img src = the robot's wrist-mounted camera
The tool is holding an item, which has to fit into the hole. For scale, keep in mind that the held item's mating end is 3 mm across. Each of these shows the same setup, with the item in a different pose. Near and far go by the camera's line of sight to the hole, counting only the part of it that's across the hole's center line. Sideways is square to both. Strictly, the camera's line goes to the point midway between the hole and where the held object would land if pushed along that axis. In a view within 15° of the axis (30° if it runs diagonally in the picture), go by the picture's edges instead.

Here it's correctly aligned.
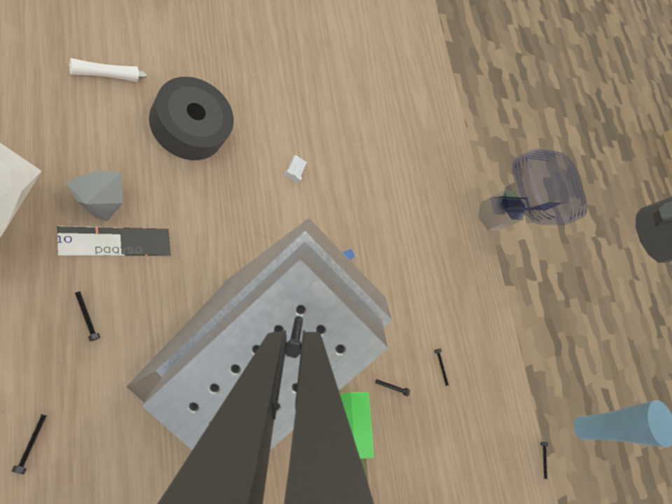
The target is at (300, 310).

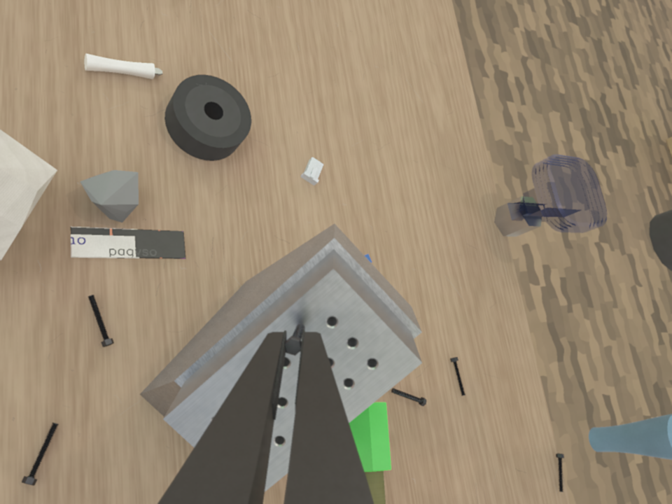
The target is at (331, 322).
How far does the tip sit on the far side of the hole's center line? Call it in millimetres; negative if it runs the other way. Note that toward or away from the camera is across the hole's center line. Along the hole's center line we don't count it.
2.8
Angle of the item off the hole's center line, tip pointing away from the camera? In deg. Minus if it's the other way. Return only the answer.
8
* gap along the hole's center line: 0.5 mm

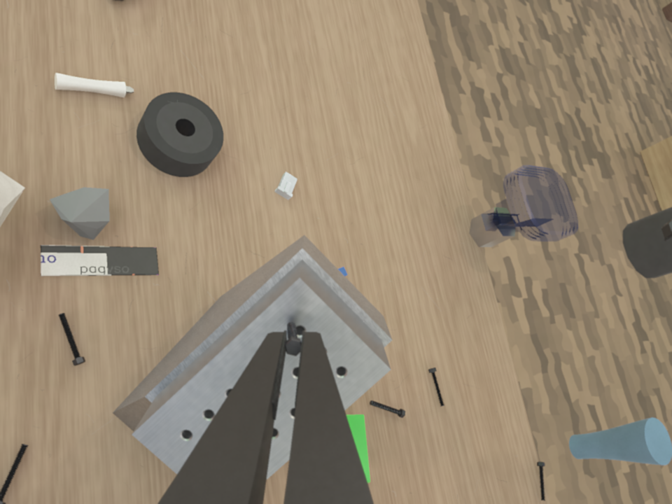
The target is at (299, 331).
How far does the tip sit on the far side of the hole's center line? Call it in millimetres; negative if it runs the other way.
-1.6
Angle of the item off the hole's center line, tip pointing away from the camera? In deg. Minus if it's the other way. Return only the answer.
5
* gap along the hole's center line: 0.3 mm

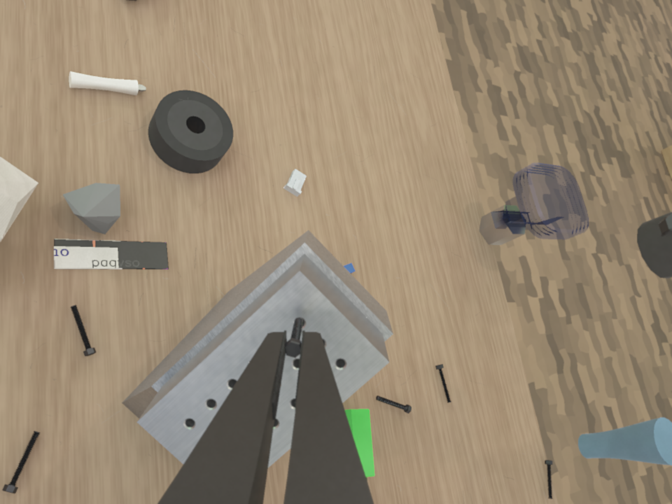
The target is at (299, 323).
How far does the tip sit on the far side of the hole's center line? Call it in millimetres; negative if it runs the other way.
-2.1
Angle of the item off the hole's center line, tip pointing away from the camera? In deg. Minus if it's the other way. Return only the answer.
0
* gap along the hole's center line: 4.3 mm

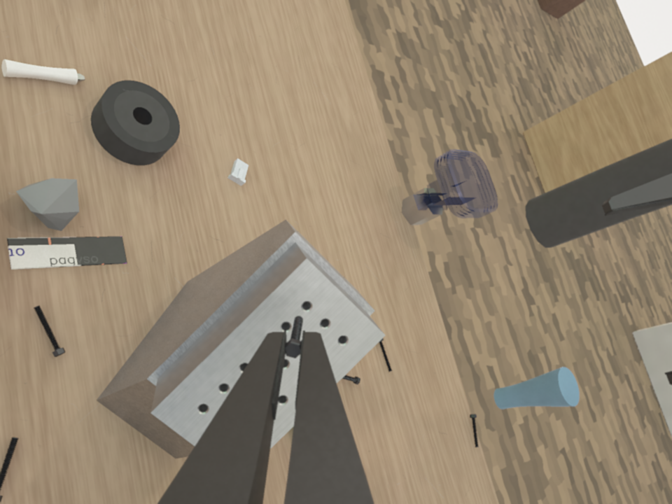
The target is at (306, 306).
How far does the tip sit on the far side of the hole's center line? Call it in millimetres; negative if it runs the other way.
-5.1
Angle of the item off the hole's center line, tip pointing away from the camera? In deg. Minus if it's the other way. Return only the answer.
5
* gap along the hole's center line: 20.9 mm

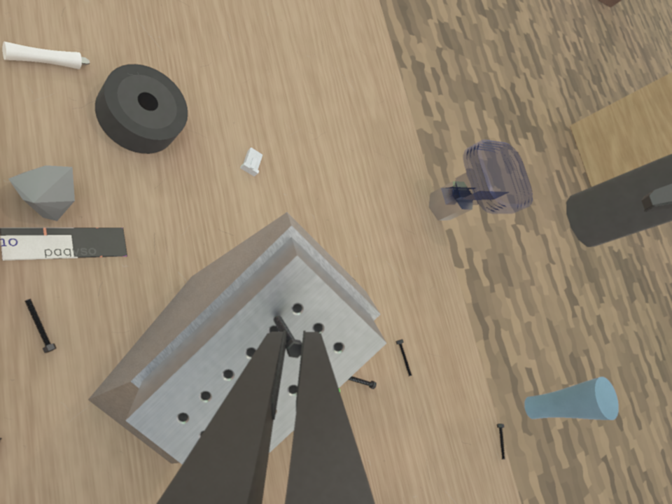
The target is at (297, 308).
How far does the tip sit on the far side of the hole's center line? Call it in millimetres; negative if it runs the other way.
1.8
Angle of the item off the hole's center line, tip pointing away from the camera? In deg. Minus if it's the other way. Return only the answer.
-2
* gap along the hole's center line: 1.4 mm
